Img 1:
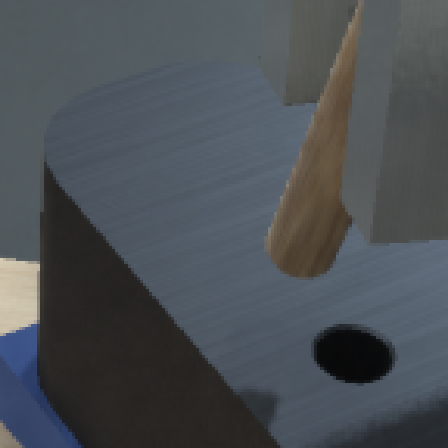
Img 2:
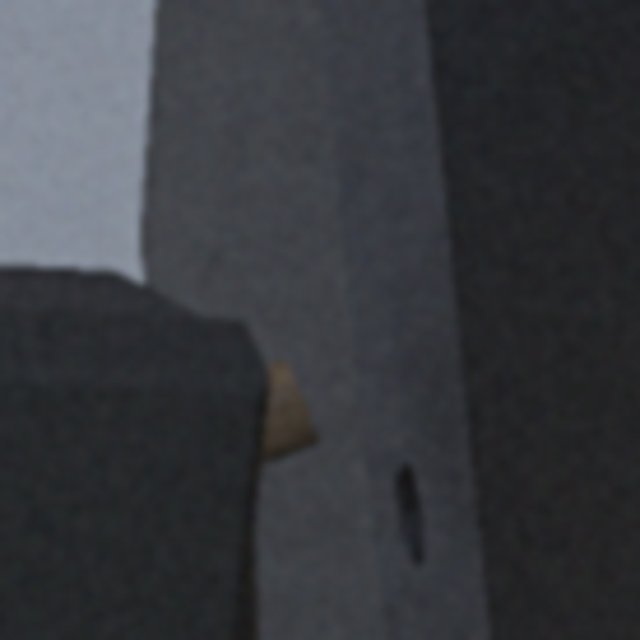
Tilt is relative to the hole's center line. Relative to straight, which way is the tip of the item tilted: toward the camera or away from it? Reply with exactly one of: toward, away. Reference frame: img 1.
away
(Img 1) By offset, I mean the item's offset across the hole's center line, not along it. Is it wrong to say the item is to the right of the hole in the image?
Yes
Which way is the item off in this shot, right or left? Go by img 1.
It's off to the left.
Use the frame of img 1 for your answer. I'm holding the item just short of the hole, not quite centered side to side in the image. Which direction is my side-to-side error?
Leftward.
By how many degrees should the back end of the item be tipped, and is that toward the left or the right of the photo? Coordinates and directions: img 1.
8°, toward the left.
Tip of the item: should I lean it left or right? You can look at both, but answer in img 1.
Right.
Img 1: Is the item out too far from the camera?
Yes
